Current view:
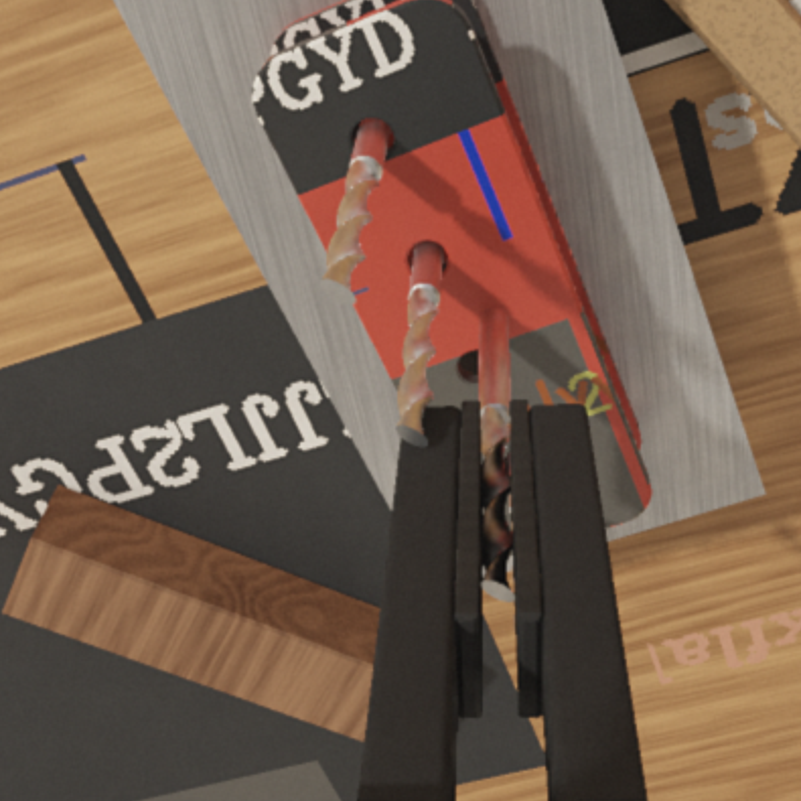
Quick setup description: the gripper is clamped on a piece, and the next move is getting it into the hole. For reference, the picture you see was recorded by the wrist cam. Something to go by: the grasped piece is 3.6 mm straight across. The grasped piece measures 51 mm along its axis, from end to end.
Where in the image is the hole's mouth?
(477, 368)
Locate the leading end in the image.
(493, 319)
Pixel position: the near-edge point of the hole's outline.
(477, 351)
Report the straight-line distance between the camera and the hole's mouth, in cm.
15.1 cm
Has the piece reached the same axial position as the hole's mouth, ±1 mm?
yes
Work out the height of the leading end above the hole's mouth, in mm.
0.2 mm
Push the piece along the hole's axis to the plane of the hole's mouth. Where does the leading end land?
(493, 318)
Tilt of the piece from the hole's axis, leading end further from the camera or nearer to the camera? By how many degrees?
0°
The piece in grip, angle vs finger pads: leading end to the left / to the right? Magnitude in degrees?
0°
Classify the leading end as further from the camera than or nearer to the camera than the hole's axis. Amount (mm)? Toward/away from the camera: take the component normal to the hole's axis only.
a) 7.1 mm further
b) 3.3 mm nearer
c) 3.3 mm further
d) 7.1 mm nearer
d
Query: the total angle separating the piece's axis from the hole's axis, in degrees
0°
